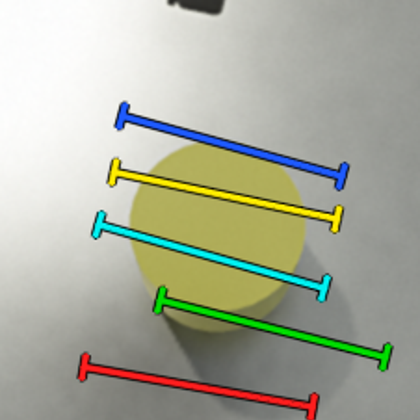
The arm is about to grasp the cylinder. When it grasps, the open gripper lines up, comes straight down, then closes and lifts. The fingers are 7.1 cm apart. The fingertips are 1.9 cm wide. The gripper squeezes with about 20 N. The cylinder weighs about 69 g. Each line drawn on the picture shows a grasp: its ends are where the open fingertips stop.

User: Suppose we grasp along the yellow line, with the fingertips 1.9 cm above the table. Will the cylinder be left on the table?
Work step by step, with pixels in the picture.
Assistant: Open fingertips: (114, 172) and (336, 219)
Way in: clear.
The fingers overlap it by 1.8 cm from their tips.
Width at the pads: 4.9 cm
Once gripped, the pads press on it about 10° from head-on.
Weight: about 69 g
Center of mass: (217, 239), 1.5 cm horizontally from the middle of where it's gripped
The pads can hold that.
Answer: No.
